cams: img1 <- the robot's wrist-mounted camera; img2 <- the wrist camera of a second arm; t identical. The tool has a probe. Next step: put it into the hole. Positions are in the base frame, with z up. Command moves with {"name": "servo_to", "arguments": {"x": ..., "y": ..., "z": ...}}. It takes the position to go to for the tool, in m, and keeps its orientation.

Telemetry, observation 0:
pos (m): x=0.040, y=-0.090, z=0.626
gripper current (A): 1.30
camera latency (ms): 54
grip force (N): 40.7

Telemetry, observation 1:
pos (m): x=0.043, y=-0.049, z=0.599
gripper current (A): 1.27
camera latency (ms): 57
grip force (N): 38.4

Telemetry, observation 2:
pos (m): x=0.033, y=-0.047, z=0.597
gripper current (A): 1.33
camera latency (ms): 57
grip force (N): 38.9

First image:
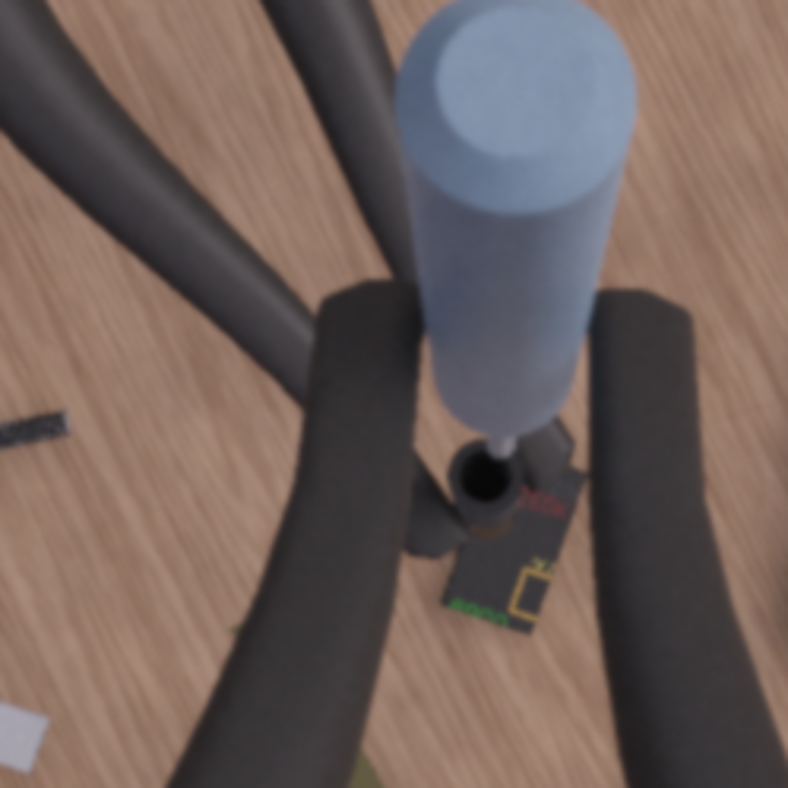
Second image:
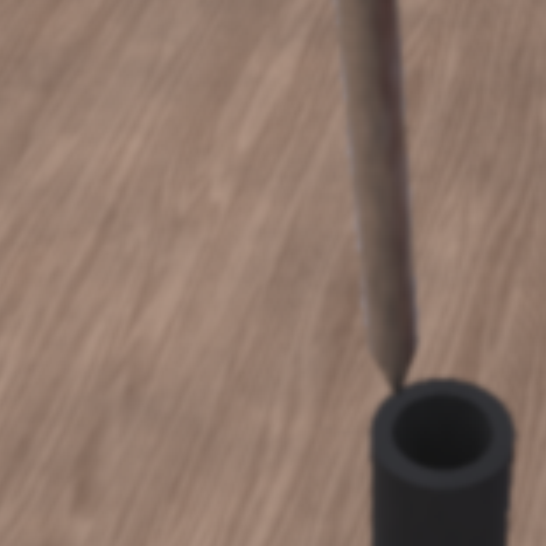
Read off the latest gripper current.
1.33 A

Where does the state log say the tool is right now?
x=0.033, y=-0.047, z=0.597

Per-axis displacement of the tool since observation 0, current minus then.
x=-0.007, y=0.043, z=-0.029
